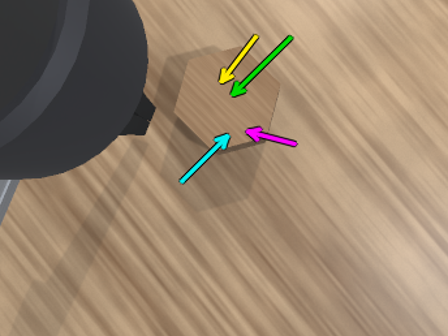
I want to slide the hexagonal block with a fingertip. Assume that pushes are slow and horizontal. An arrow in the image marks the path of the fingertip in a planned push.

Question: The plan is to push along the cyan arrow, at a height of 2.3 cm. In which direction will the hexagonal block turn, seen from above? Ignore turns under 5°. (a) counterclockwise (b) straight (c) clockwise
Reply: a
